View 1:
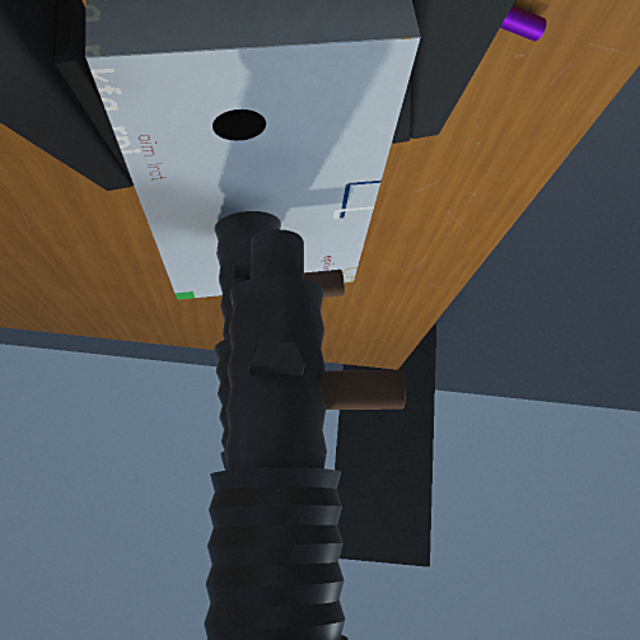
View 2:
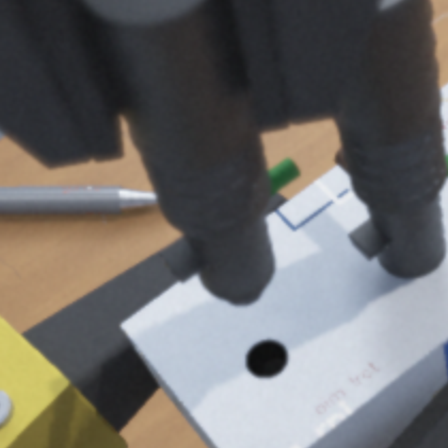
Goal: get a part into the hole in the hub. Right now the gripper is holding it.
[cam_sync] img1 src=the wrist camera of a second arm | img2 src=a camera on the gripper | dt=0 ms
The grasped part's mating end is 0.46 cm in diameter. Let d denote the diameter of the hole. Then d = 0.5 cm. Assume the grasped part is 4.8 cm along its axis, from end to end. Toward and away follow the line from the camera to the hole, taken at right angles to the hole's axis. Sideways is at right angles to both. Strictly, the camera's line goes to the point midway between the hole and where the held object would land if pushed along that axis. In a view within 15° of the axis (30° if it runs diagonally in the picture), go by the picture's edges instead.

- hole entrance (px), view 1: x=239, y=125
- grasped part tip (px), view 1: x=277, y=239
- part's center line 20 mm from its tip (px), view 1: x=276, y=477
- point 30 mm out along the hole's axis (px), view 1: x=273, y=458
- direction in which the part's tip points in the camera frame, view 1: [-0.02, -0.93, 0.37]
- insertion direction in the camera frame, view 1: [-0.13, -0.91, 0.39]
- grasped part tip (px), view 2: x=242, y=287
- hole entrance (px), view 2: x=266, y=359
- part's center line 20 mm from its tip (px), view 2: x=213, y=187
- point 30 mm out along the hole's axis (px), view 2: x=199, y=208
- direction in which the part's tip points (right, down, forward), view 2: [0.12, 0.43, 0.89]
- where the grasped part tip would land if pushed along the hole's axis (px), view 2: x=264, y=337
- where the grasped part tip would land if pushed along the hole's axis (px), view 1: x=264, y=132

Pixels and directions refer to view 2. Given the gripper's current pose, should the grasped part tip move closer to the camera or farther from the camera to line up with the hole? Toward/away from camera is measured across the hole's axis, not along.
closer

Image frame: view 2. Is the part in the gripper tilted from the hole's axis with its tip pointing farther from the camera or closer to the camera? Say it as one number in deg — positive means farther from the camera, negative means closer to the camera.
6

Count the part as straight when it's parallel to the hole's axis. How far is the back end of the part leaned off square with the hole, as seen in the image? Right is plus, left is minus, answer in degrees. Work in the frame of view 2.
3°
